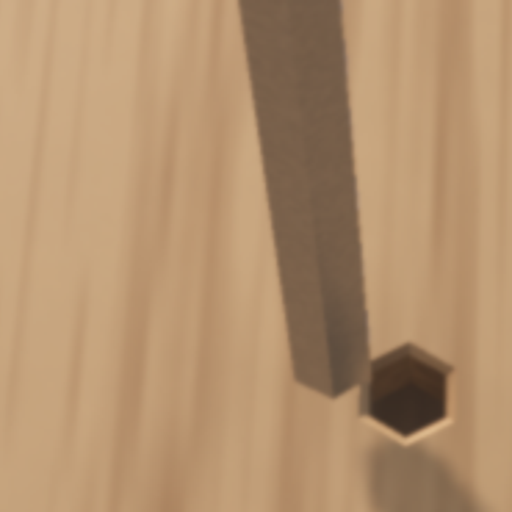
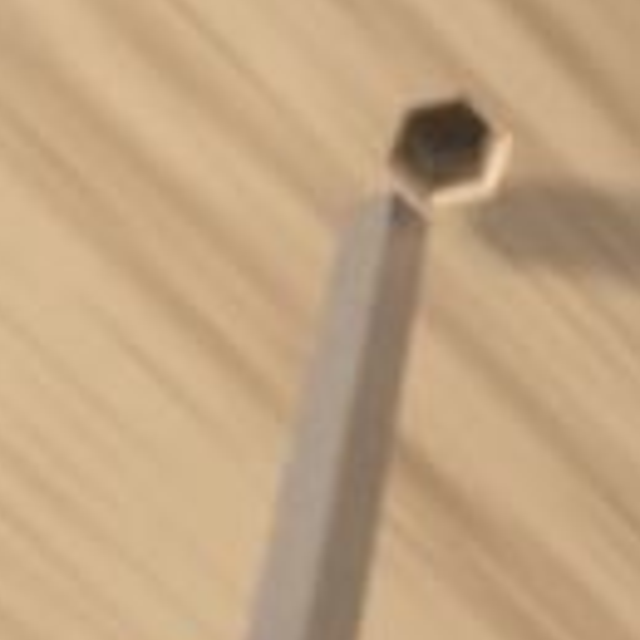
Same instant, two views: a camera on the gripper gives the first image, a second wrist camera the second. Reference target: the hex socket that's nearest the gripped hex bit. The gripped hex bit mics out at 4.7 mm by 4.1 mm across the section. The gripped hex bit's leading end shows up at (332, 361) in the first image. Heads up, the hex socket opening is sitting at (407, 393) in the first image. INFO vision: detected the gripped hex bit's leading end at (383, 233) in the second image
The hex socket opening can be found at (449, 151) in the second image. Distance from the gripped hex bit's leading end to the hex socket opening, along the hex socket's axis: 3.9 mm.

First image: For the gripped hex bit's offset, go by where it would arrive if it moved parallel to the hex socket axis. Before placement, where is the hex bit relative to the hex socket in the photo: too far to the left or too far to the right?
It's too far to the left.

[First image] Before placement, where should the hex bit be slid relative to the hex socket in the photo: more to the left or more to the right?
It should be slid more to the right.
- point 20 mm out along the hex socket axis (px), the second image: (445, 344)
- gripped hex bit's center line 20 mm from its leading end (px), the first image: (311, 174)
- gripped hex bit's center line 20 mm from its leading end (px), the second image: (347, 411)

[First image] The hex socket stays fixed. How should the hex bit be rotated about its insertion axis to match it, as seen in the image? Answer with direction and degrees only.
clockwise 5.1 degrees

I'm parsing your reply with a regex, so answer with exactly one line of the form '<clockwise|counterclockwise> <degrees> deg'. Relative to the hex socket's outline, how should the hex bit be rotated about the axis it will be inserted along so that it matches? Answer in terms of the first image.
clockwise 5.1 deg
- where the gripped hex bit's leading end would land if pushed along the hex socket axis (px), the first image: (336, 386)

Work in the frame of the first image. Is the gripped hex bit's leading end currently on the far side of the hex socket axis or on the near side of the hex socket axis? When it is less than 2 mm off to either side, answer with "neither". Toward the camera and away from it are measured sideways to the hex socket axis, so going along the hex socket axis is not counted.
neither
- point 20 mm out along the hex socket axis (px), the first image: (395, 246)

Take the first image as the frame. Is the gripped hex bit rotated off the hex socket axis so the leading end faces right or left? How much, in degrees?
0.9° left
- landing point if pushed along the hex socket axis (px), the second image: (384, 198)
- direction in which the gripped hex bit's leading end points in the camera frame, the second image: [0.13, -0.49, 0.86]

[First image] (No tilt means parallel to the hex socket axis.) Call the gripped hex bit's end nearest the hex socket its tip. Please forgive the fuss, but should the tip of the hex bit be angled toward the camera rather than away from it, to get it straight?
No

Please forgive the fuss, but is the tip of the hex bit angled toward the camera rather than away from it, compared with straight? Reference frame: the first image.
Yes
